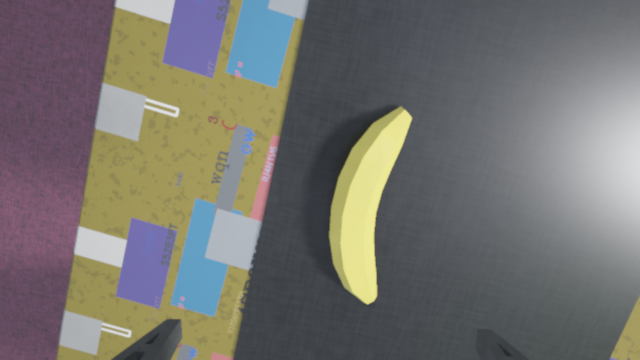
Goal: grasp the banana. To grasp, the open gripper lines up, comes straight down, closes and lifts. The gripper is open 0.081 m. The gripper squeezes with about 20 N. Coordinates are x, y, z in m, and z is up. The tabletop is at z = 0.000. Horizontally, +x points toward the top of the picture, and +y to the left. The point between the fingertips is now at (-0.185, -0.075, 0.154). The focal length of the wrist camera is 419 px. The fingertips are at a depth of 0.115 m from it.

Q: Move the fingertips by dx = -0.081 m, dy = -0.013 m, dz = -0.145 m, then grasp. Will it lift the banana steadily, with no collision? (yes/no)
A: no

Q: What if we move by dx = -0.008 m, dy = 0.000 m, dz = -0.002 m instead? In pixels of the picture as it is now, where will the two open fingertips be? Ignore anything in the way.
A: (187, 348) and (473, 358)

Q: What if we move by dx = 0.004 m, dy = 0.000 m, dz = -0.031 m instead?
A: (212, 264) and (447, 271)
